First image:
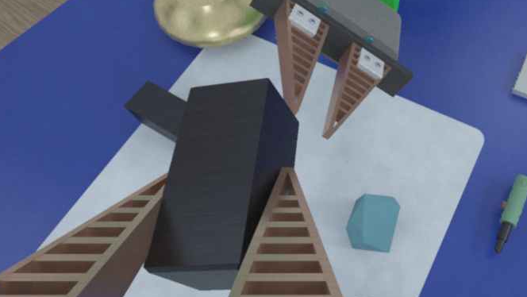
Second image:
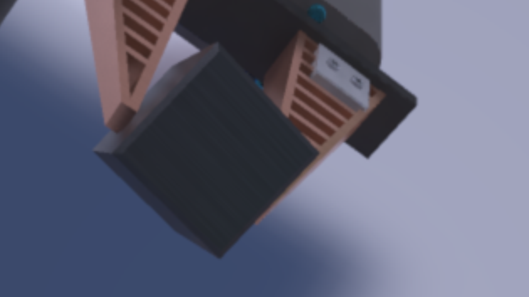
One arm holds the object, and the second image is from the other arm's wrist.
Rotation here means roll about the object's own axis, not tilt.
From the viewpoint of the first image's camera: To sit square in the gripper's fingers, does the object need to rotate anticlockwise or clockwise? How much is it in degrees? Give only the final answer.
Clockwise, 12 degrees
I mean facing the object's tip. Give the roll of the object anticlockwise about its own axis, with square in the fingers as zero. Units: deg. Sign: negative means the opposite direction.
-12
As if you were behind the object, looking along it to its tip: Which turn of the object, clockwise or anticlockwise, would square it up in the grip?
Clockwise
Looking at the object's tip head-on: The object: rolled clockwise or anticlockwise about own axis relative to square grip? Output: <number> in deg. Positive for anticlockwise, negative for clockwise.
-12
